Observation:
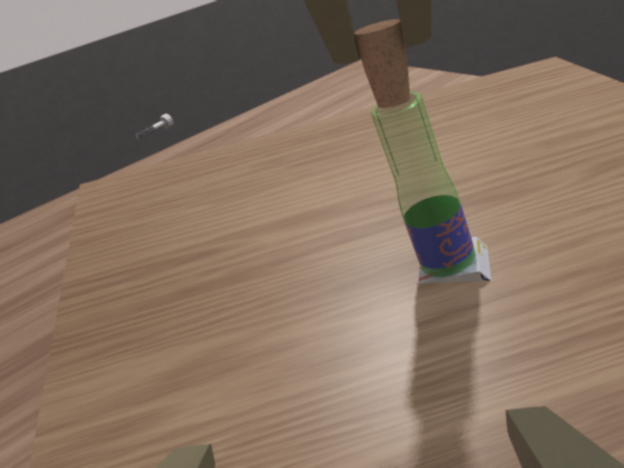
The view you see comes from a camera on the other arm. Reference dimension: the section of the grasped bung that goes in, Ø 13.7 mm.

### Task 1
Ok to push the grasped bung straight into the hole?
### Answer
Not yet. Swing the grasped bung's tail end 6 degrees left and 3 degrees towards the camera, pivoting on its leading end. Move the grasped bung 4 mm away from the camera. Then slide it straight in.

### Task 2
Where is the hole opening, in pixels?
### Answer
(395, 103)

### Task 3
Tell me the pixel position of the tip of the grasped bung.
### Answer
(394, 101)

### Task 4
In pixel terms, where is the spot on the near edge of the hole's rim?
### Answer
(397, 110)

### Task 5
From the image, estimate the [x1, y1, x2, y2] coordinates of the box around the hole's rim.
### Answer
[375, 93, 416, 113]

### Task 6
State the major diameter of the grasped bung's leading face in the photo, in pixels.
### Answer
34 px

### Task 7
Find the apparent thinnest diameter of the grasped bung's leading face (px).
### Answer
9 px

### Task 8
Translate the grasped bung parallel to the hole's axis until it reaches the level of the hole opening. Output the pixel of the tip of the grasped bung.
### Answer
(395, 107)
